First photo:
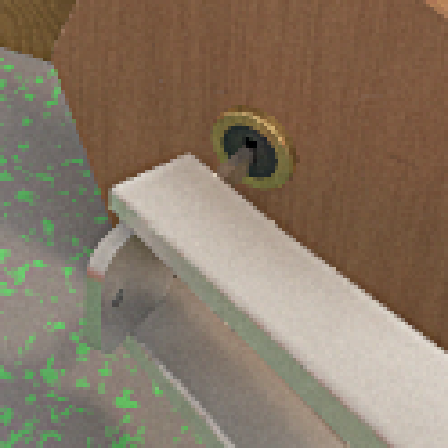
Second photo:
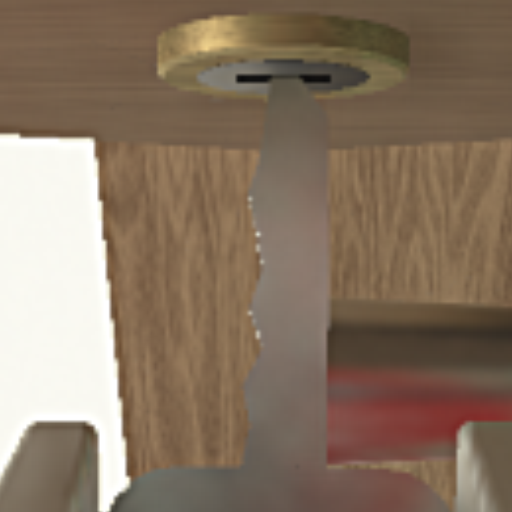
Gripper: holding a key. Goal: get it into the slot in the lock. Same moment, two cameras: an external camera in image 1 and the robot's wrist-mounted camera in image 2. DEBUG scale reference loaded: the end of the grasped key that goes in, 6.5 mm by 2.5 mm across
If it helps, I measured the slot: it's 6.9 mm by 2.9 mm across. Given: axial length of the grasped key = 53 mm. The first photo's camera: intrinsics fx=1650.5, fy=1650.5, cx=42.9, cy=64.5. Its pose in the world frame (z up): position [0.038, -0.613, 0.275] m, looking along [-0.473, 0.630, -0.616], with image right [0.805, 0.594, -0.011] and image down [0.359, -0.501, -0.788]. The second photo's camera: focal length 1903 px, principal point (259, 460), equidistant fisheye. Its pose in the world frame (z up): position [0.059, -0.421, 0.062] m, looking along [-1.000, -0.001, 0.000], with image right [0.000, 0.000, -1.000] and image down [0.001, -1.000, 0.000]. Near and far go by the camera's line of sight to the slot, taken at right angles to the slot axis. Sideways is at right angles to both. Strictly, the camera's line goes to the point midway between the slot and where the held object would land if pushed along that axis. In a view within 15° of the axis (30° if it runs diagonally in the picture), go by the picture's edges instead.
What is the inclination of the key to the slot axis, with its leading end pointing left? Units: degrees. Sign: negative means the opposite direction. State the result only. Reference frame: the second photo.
-1
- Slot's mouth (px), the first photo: (249, 152)
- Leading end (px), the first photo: (249, 152)
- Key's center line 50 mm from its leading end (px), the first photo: (104, 300)
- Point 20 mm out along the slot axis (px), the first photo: (195, 208)
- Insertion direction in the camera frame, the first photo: [0.59, -0.50, 0.63]
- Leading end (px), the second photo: (284, 79)
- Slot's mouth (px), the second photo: (283, 77)
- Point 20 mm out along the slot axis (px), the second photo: (283, 352)
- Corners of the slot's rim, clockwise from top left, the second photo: (235, 73), (331, 73), (330, 81), (236, 81)
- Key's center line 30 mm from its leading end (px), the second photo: (280, 494)
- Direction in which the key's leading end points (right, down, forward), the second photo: [0.01, -1.00, 0.00]
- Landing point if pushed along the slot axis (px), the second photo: (284, 77)
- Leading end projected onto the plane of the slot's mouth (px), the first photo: (249, 152)

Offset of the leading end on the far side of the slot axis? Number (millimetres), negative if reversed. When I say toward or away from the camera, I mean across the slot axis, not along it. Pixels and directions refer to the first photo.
0
